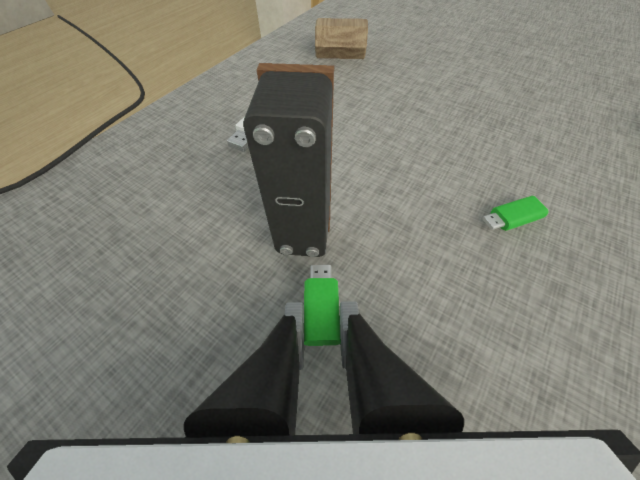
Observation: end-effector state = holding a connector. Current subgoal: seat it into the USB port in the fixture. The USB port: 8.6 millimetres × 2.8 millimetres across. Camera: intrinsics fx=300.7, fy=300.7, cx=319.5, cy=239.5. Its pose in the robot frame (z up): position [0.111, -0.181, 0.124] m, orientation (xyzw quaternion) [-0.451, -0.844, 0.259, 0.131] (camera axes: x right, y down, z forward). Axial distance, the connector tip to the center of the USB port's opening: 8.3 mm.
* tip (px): (320, 265)
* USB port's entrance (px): (289, 201)
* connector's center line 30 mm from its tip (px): (322, 342)
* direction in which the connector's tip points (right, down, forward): [-0.02, -0.83, 0.56]
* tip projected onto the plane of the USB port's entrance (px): (322, 248)
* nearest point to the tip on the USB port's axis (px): (285, 221)
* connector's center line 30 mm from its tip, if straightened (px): (312, 342)
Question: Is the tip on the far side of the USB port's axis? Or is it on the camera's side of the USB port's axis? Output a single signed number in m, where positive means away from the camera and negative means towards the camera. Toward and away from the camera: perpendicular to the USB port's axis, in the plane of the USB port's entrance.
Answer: 0.0266
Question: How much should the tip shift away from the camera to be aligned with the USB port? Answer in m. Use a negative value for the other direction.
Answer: -0.0266
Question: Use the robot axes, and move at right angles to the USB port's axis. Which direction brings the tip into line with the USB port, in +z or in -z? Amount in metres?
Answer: +z, 0.0283 m
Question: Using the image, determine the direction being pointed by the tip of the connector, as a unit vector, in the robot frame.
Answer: [-0.82, -0.57, -0.01]
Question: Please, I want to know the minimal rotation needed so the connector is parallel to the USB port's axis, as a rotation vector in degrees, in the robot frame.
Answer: [0, 0, -6]
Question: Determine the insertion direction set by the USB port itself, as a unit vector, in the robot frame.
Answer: [-0.88, -0.48, 0.00]
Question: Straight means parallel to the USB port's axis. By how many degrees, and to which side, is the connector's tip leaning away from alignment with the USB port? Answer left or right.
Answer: 6 degrees, left
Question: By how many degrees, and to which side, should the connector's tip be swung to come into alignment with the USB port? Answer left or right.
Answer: 6 degrees, right
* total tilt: 6°
